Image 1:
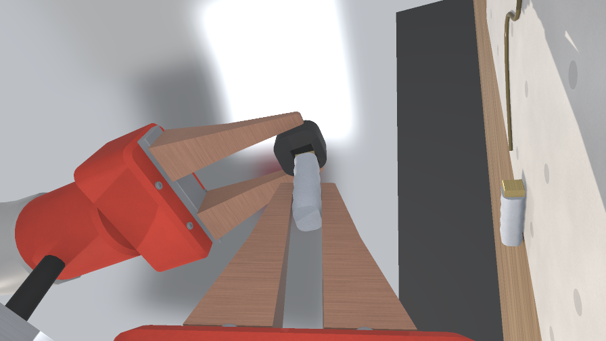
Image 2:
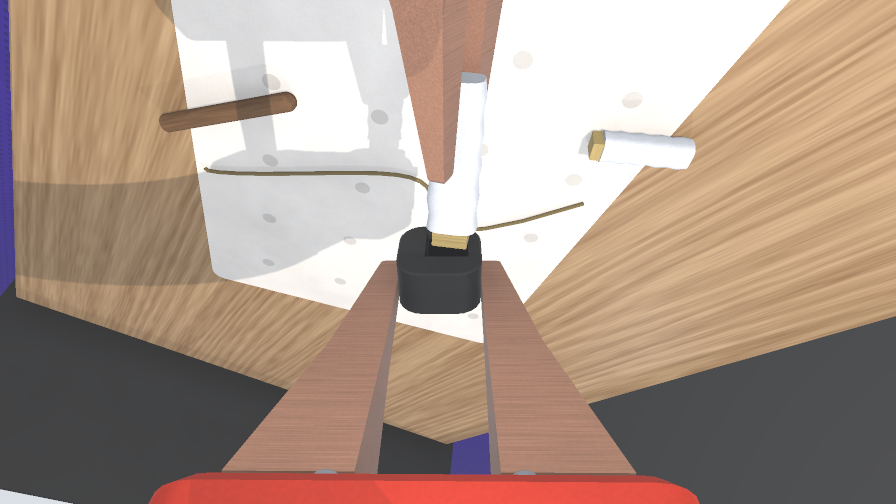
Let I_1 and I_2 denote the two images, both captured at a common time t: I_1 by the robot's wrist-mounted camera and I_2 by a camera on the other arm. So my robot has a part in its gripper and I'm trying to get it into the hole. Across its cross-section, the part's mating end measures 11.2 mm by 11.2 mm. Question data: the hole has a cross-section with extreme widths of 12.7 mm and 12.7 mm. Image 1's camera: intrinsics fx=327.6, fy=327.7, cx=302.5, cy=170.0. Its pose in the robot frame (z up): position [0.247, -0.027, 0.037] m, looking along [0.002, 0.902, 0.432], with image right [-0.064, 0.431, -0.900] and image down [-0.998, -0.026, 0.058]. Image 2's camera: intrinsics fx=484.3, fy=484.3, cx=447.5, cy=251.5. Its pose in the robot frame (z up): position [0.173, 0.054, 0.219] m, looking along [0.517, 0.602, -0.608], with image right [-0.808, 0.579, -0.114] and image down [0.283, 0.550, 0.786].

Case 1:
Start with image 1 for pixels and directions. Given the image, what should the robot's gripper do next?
Swing the part's back end 2° left, pivoting on its leading end. Turn it 9° counterclockwise, as seen from its back end. Shift the part 1 mm left and 1 mm towards the camera. Then push it straight in.
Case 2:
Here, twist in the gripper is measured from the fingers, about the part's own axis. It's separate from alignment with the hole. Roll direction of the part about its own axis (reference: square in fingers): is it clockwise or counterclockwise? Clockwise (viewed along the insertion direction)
Counterclockwise
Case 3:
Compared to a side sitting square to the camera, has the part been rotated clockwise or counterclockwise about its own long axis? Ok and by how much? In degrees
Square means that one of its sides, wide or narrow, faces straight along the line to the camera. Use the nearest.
Counterclockwise, 13°
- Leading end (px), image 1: (306, 160)
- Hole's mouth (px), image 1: (305, 156)
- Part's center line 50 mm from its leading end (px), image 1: (307, 216)
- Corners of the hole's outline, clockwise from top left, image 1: (291, 151), (311, 144), (319, 162), (299, 168)
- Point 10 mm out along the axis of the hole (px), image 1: (304, 165)
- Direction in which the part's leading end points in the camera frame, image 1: [0.00, -0.55, 0.84]
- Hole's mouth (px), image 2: (446, 244)
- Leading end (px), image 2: (451, 239)
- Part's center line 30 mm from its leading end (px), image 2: (455, 152)
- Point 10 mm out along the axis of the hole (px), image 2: (446, 218)
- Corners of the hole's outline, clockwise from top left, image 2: (428, 234), (465, 234), (466, 255), (426, 255)
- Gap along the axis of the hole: 2 mm
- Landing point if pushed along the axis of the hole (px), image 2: (451, 243)
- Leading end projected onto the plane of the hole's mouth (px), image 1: (307, 158)
